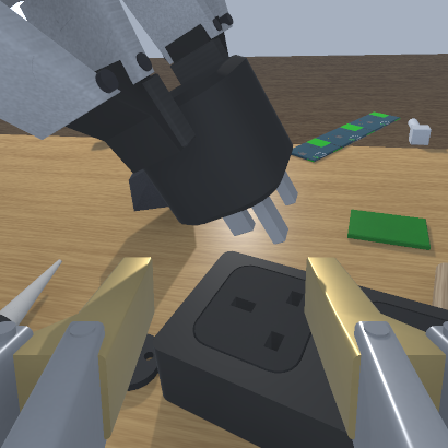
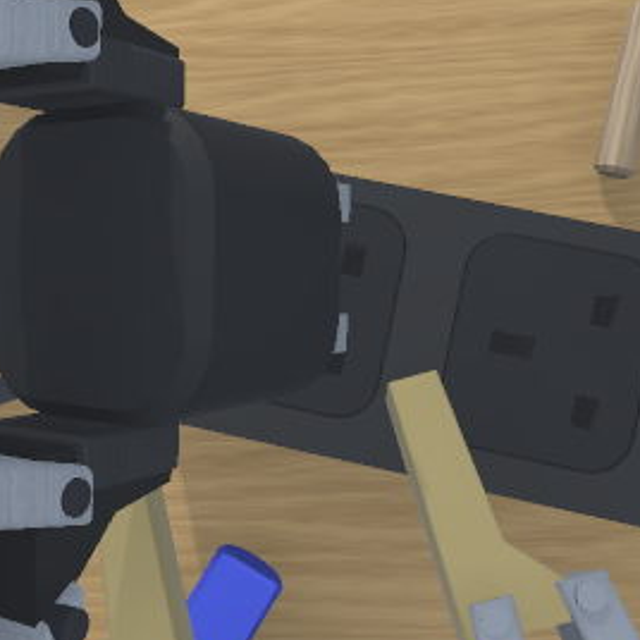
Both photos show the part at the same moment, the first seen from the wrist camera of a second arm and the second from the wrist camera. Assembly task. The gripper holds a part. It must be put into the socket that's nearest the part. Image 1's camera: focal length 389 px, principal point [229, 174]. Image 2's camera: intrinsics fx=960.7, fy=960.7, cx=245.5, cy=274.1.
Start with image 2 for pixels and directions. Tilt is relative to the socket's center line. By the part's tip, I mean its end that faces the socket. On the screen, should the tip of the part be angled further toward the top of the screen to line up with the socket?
No

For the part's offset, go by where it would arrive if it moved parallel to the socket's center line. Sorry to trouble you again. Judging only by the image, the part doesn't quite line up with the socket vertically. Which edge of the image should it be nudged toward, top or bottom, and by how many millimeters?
Bottom, 5 mm

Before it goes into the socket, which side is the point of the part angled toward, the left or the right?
It's angled toward the right.

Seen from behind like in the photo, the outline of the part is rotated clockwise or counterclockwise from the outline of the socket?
counterclockwise

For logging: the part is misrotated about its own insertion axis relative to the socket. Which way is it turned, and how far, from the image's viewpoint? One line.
counterclockwise 9.7 degrees
